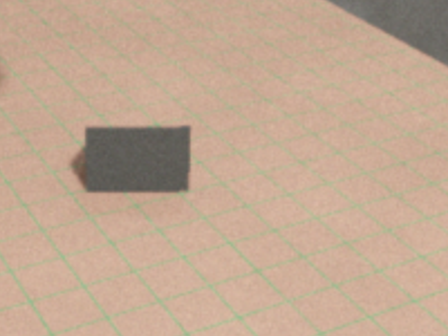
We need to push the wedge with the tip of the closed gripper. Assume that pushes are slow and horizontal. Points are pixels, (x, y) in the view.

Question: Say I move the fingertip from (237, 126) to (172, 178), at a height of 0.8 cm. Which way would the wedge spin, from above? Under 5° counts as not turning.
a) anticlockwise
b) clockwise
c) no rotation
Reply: b
